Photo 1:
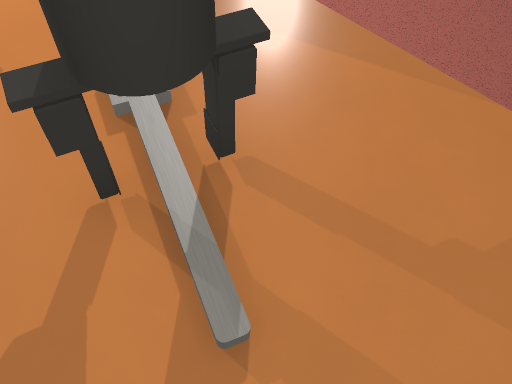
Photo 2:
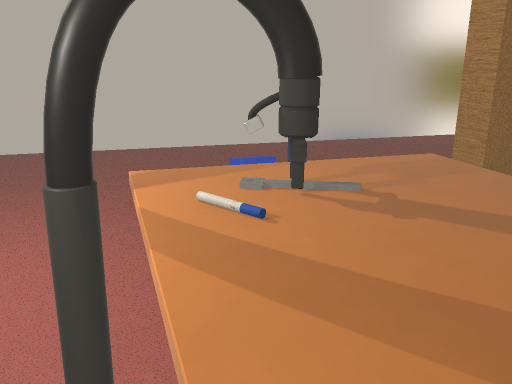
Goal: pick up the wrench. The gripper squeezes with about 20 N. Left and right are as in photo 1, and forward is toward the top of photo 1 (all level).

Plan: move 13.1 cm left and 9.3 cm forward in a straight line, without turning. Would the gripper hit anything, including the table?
Yes.
